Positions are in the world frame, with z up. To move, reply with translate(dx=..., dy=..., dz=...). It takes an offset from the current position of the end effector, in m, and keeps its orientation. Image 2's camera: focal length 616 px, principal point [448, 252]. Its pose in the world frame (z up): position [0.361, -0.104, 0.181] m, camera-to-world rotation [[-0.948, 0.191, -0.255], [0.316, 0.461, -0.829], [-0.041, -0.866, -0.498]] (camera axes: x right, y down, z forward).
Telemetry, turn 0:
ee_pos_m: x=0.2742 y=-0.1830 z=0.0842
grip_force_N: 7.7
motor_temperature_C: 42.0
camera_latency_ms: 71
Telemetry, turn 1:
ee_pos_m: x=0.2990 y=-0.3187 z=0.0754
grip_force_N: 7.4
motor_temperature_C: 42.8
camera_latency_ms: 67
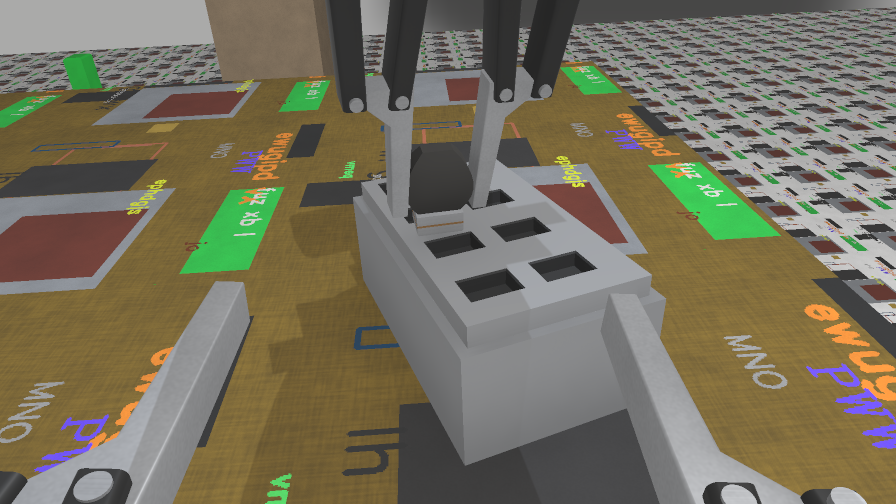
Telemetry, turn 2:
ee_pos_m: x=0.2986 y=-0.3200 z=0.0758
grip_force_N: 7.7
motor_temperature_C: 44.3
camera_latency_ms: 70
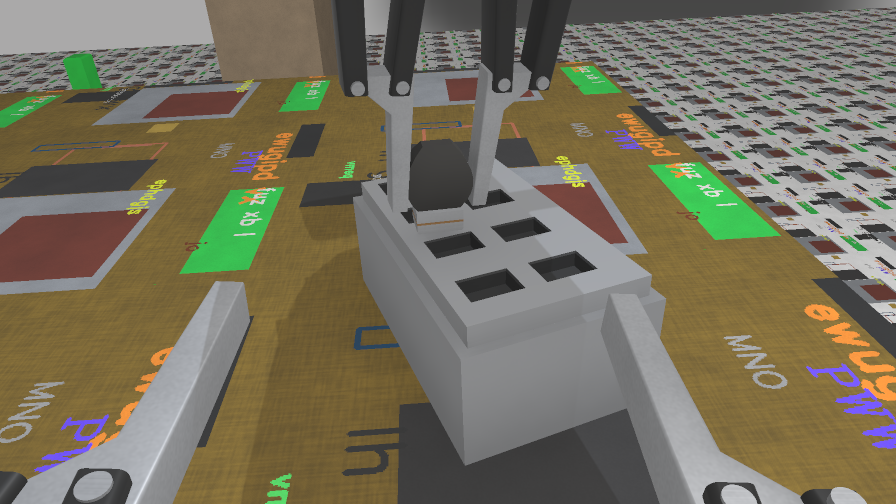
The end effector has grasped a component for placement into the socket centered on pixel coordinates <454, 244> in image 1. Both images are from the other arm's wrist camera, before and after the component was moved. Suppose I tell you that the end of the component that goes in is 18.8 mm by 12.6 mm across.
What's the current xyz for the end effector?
x=0.2986 y=-0.3200 z=0.0758
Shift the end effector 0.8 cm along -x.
translate(dx=-0.0080, dy=0.0000, dz=0.0000)
